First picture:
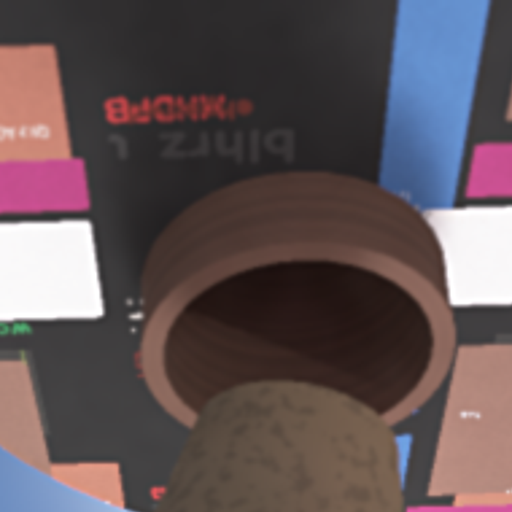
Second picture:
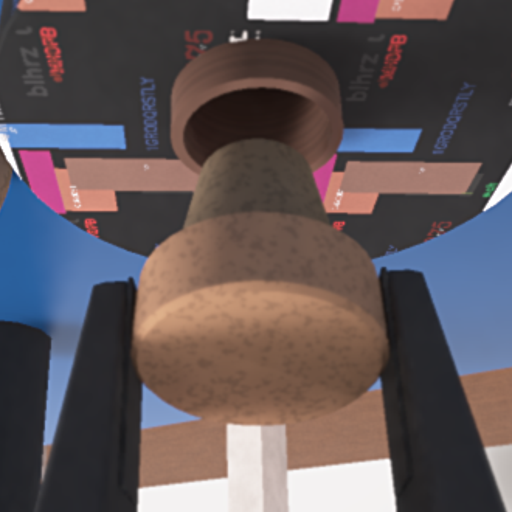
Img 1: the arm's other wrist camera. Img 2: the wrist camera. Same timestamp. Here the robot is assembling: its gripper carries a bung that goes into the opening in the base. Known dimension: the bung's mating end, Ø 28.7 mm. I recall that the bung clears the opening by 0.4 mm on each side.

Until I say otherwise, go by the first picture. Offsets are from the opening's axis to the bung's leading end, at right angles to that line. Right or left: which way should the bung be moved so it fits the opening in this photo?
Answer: right

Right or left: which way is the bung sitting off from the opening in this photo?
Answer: left

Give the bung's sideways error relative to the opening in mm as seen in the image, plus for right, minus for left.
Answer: -0.7 mm

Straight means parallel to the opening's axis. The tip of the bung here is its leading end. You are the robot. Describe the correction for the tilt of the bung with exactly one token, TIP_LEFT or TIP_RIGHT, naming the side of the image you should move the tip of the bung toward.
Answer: TIP_LEFT
